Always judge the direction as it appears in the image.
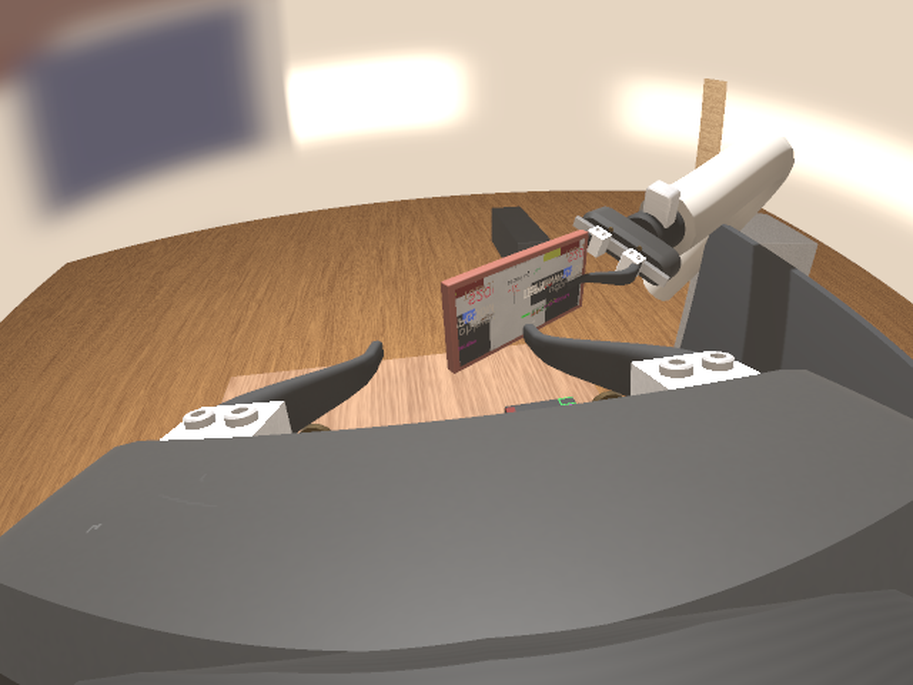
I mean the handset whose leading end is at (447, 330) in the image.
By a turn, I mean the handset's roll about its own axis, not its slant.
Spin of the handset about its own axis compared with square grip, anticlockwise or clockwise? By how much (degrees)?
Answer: 15.6° anticlockwise
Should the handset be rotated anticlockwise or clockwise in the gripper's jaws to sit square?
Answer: Clockwise
